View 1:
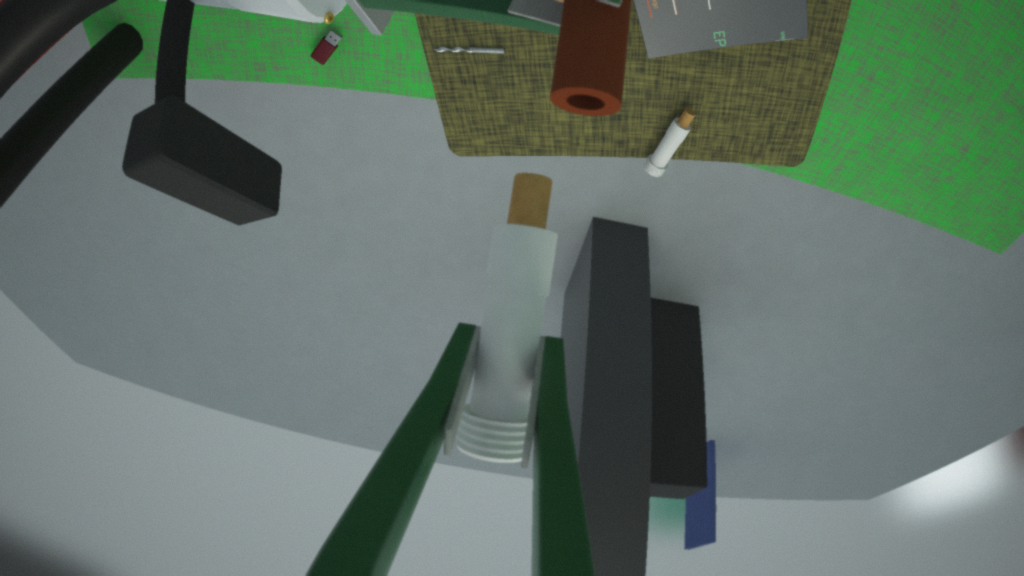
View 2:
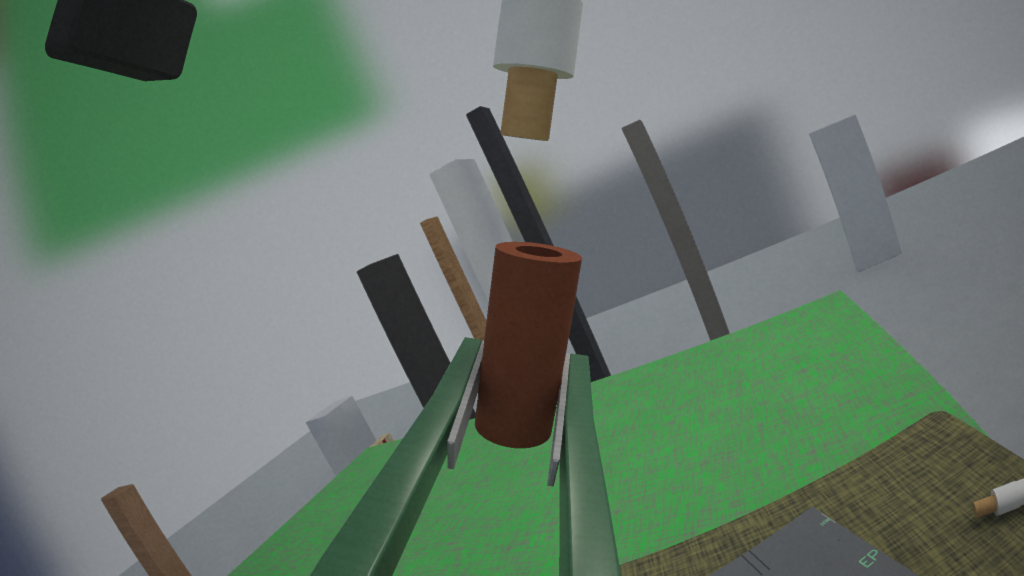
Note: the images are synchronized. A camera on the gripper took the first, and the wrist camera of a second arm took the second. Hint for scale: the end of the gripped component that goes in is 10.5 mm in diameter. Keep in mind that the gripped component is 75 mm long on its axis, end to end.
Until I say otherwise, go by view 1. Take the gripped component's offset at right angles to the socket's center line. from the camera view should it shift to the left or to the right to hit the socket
to the right
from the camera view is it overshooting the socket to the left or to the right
to the left
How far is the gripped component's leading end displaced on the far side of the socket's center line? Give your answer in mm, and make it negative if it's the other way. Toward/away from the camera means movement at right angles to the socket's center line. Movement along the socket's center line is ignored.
-4.7
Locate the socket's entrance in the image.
(585, 102)
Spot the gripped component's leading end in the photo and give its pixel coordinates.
(533, 177)
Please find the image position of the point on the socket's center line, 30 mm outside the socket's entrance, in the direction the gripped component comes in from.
(572, 201)
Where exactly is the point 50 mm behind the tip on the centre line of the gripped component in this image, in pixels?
(505, 361)
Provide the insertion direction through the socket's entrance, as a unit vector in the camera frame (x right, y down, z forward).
[0.15, -0.99, 0.02]
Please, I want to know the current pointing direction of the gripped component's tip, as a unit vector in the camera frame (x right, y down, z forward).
[0.15, -0.99, 0.02]
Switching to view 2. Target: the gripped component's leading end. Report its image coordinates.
(524, 138)
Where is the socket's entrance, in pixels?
(538, 251)
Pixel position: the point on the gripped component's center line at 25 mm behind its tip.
(539, 25)
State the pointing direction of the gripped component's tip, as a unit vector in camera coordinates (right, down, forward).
[-0.13, 0.96, 0.27]
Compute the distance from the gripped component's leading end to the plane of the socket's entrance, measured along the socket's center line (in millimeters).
26.1 mm
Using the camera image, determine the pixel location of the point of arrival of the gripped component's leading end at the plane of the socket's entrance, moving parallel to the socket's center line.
(509, 256)
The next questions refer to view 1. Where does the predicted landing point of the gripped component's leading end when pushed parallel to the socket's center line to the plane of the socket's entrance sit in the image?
(546, 90)
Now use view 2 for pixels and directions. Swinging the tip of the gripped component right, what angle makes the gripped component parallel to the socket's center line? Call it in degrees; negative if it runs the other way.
0
